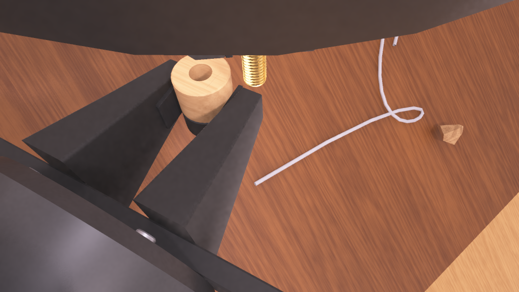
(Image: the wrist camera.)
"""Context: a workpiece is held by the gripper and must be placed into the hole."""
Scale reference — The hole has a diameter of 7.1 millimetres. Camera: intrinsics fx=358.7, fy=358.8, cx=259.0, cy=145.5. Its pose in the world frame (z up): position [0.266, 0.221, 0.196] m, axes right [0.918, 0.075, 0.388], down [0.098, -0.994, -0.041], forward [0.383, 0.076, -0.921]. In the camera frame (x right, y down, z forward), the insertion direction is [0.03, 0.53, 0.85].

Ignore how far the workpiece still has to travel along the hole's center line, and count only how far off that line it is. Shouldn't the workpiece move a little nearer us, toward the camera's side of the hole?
No

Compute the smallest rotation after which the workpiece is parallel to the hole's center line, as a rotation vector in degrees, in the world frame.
[0, 0, 0]

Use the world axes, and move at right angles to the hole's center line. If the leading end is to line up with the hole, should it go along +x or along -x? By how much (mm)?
-x, 13.9 mm

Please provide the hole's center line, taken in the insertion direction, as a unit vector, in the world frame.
[0.40, -0.46, -0.79]
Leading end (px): x=255, y=78
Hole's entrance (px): x=200, y=72
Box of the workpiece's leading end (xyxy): [243, 70, 266, 87]
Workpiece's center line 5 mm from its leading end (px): x=254, y=65
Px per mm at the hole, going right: 3.3
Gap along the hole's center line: 10.1 mm
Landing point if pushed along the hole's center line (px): x=256, y=103
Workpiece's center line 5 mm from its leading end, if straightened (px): x=254, y=65
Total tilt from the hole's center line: 0.0°
